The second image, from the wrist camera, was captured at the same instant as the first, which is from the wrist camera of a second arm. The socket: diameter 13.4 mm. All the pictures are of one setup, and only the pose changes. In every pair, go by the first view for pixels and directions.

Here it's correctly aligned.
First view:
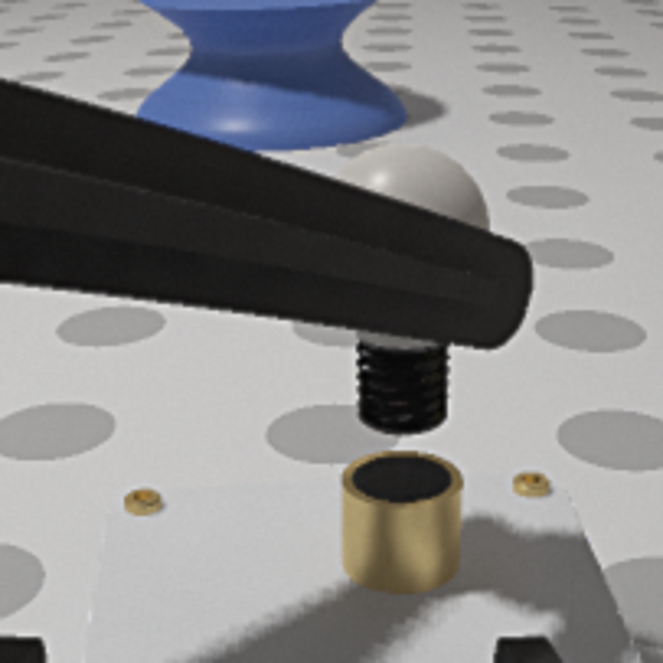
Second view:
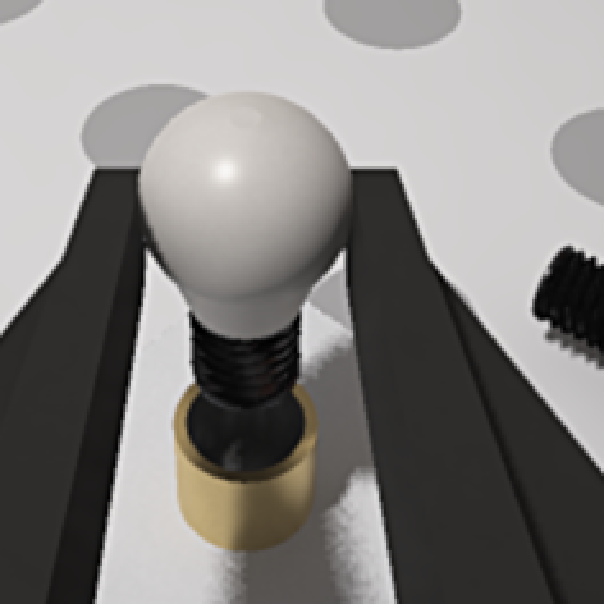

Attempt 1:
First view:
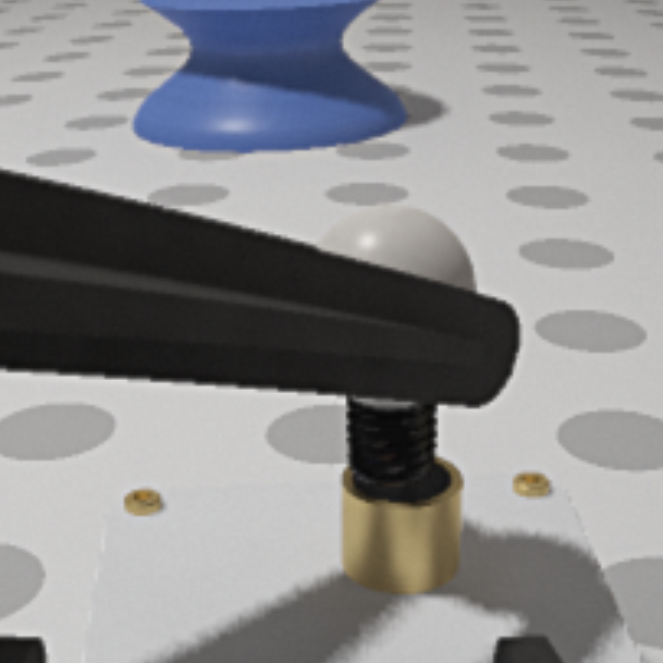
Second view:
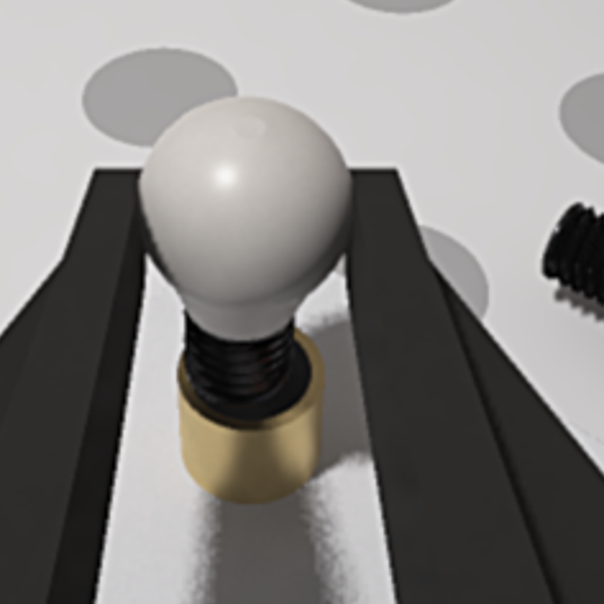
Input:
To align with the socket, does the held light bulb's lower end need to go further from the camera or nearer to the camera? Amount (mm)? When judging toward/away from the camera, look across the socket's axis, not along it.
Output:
0.7 mm nearer
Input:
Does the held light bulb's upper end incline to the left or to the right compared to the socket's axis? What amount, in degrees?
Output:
1° left
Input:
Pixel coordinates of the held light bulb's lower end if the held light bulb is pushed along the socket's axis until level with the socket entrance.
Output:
(392, 475)

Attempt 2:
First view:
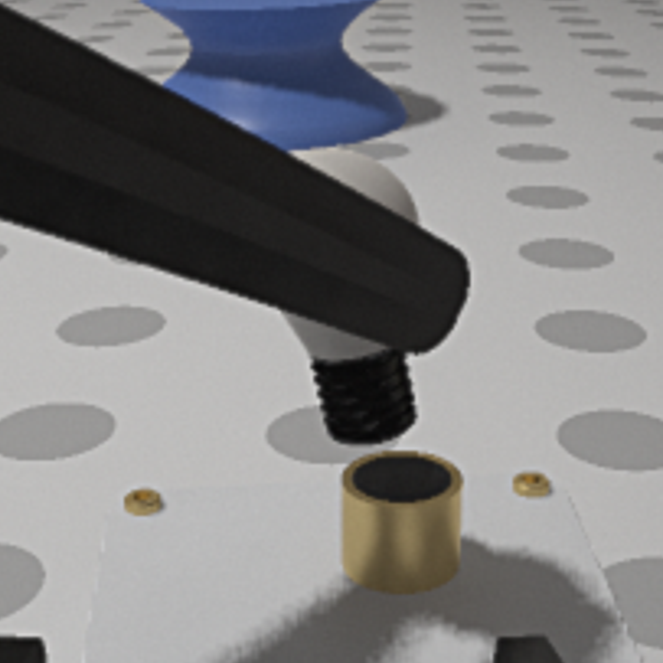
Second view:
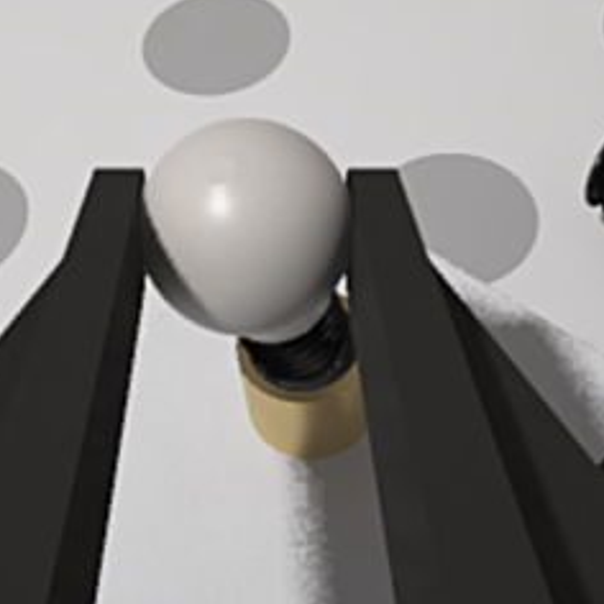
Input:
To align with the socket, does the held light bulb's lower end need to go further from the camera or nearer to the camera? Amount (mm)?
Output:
4.4 mm further
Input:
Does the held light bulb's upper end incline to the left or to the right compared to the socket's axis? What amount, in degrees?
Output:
11° left
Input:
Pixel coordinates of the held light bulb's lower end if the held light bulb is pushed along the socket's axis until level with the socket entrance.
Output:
(372, 494)

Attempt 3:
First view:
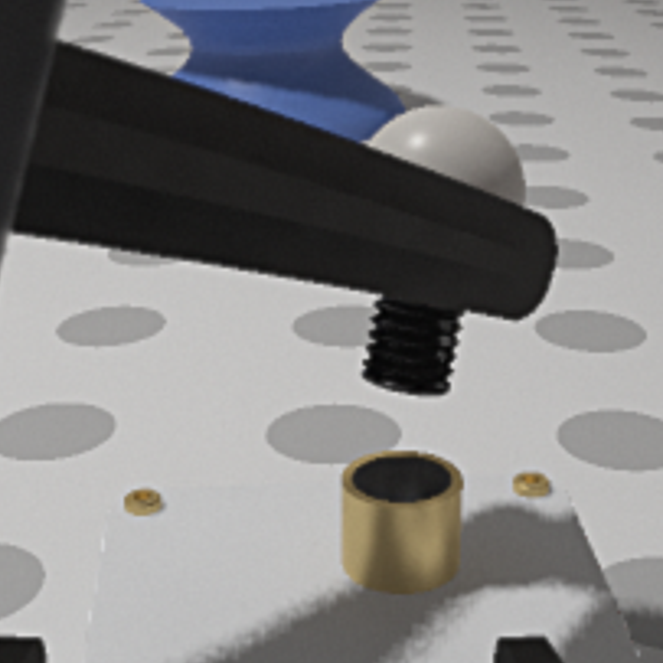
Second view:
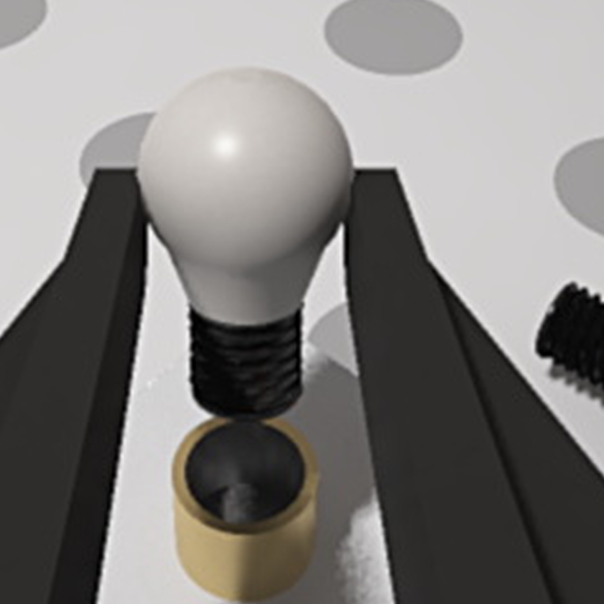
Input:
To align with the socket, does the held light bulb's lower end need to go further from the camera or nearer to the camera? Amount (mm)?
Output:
0.2 mm nearer
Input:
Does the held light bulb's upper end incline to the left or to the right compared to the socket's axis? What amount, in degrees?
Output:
10° right
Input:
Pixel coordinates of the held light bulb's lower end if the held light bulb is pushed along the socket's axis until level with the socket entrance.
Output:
(403, 477)
